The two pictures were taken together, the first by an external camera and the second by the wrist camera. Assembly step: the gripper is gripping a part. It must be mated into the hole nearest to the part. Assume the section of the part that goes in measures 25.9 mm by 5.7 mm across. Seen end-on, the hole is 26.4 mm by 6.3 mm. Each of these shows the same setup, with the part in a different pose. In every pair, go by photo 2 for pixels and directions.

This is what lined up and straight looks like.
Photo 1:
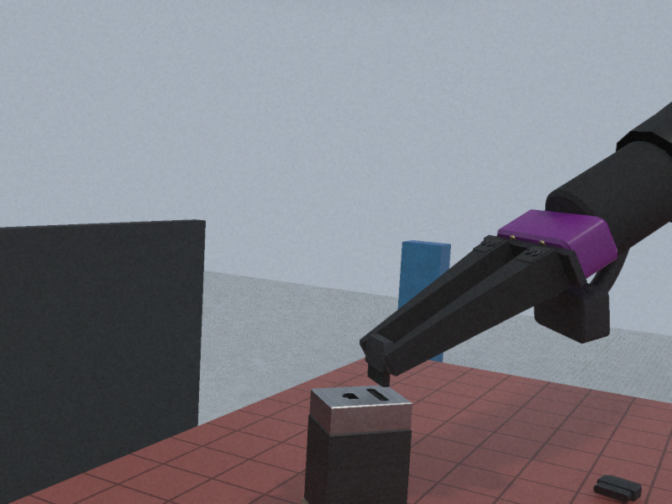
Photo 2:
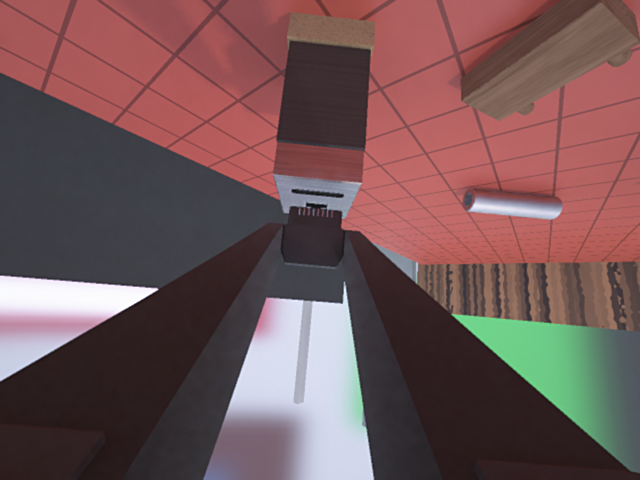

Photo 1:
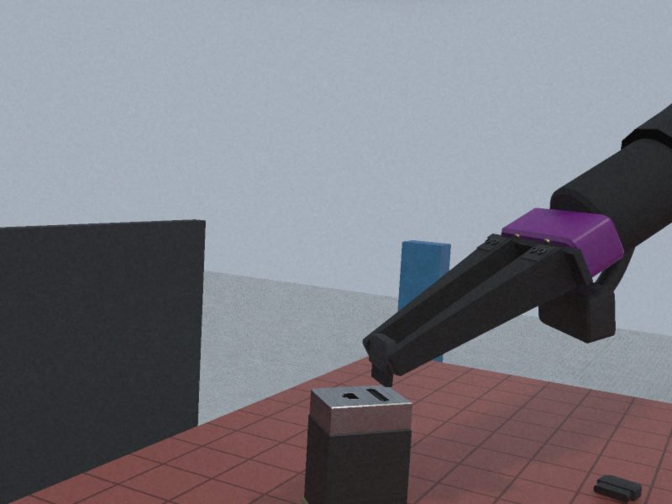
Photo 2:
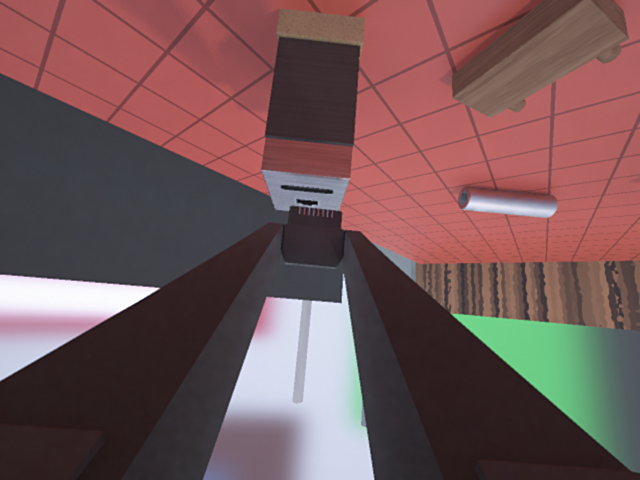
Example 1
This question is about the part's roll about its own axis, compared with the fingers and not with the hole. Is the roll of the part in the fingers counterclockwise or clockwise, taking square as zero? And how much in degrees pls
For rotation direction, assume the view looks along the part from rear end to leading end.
2° clockwise

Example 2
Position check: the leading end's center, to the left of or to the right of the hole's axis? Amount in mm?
5.4 mm right

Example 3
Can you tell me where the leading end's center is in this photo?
(316, 209)

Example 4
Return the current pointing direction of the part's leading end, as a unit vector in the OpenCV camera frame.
[0.09, -0.97, 0.22]
